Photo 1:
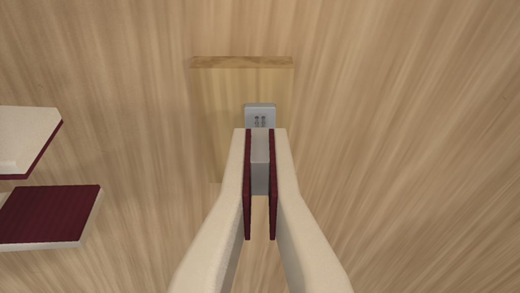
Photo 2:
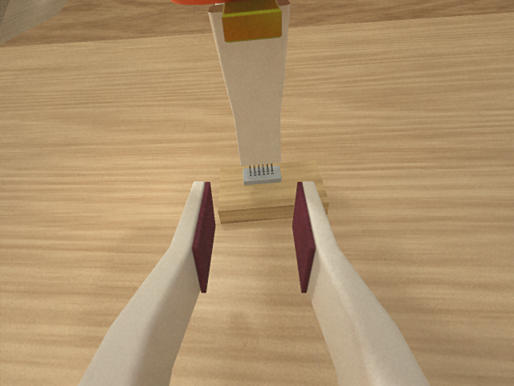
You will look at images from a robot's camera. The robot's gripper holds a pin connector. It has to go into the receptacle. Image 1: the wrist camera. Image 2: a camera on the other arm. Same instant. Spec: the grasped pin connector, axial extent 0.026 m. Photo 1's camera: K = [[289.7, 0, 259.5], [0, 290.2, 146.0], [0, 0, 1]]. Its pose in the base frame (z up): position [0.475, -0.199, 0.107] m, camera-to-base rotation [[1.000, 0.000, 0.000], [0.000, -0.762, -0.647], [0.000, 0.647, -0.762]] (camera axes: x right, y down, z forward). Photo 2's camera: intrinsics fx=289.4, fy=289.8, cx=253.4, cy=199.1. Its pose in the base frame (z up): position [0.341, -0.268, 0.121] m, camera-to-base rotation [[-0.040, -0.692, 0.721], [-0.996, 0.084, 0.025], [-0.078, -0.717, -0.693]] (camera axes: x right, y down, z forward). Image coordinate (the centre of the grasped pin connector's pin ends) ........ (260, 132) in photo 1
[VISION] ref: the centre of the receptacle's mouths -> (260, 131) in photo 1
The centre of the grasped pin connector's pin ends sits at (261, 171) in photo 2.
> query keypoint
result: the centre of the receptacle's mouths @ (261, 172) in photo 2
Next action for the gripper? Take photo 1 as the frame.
It's lined up and straight, so push it straight in.

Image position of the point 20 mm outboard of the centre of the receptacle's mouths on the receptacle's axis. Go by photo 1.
(260, 165)

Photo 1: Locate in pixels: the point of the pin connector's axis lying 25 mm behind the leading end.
(259, 178)

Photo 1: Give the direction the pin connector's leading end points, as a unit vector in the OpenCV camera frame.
[0.00, -0.65, 0.76]

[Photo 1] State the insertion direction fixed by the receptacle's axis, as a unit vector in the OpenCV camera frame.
[0.00, -0.65, 0.76]

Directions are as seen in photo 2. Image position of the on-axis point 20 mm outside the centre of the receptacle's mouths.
(259, 144)

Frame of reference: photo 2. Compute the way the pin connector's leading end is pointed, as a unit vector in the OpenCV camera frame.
[0.08, 0.72, 0.69]

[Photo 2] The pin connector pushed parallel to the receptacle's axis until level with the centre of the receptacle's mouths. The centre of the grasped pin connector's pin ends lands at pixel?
(261, 172)

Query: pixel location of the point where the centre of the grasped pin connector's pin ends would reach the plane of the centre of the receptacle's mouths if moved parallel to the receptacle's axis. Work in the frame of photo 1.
(260, 130)

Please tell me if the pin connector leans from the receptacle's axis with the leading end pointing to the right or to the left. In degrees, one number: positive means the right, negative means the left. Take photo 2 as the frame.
0
